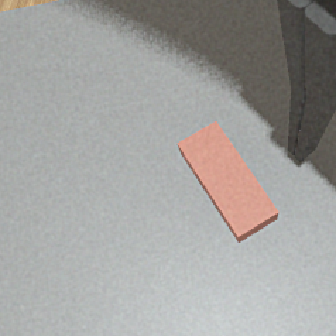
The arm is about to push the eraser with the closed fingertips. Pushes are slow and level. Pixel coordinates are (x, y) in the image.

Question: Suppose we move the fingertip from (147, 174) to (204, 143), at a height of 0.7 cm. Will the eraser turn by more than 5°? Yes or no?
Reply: Yes
